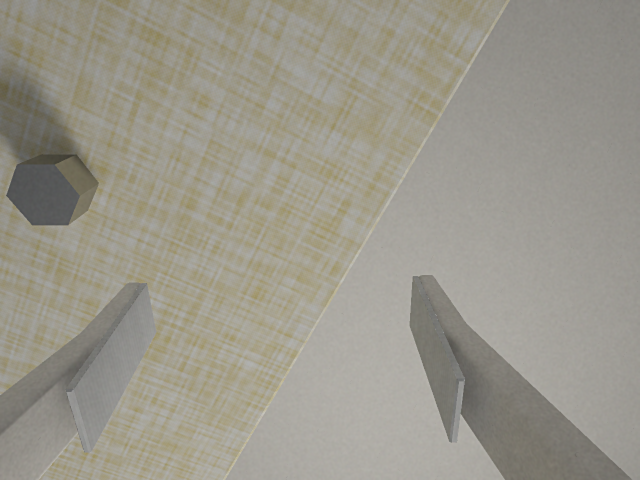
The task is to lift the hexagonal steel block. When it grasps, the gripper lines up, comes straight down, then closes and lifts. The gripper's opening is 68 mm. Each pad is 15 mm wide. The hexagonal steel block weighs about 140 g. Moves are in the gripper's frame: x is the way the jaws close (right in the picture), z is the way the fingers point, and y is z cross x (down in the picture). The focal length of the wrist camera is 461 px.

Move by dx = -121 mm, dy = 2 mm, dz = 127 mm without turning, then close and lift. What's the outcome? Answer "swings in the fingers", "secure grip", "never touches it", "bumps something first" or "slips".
secure grip

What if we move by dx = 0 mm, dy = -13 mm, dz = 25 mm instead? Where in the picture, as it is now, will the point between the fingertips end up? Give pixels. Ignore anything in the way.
(284, 225)

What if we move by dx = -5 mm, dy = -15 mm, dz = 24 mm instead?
(266, 218)

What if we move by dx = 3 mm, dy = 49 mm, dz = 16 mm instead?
(302, 405)
